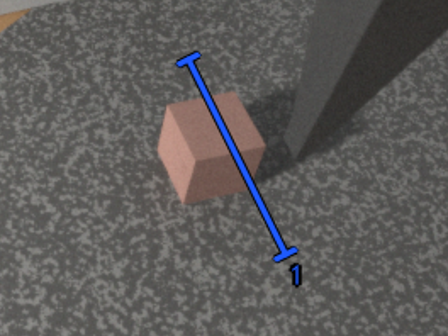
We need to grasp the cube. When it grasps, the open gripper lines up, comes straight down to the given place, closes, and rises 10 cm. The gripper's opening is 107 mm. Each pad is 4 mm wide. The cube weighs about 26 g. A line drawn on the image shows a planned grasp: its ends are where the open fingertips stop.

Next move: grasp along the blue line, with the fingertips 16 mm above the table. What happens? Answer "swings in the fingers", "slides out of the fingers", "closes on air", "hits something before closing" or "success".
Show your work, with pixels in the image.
Open fingertips: (188, 59) and (285, 254)
Way in: clear.
The fingers overlap it by 15 mm from their tips.
Width at the pads: 29 mm
Once gripped, the pads press on it head-on.
Weight: about 26 g
Center of mass: (208, 147), 10 mm horizontally from the middle of where it's gripped
The pads can hold that.
Answer: success
